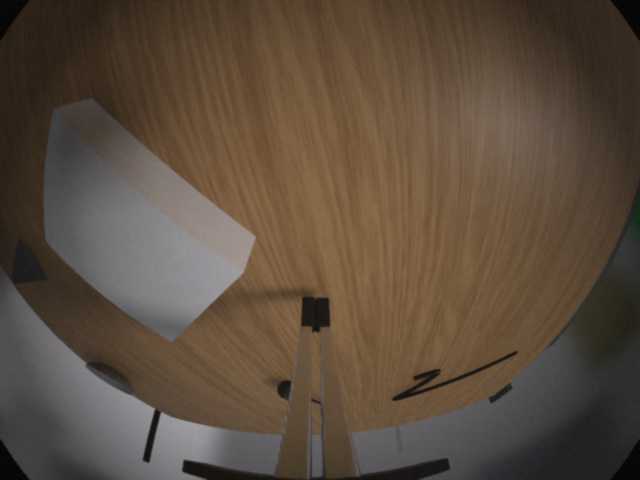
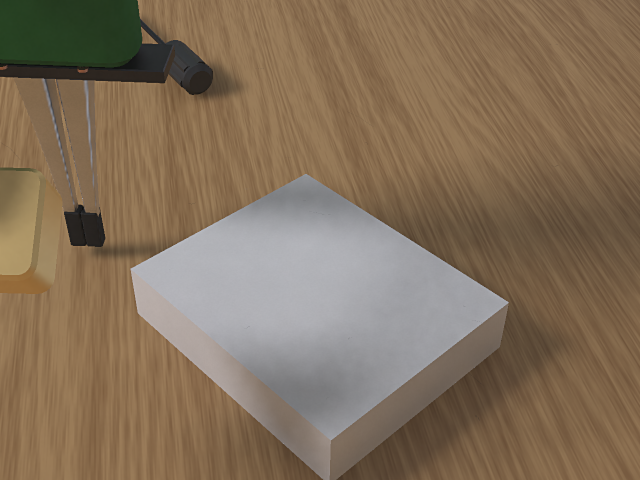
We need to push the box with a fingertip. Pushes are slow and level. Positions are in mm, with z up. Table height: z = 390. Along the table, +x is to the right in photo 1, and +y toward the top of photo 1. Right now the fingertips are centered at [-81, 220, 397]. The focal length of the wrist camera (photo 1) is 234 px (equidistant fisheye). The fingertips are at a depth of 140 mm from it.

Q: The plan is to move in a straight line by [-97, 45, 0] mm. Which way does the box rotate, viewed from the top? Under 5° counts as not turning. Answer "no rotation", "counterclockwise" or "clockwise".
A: no rotation

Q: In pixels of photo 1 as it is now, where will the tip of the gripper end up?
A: [150, 242]

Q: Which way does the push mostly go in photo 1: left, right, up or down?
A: left

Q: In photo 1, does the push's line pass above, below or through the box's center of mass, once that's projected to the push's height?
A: Through it
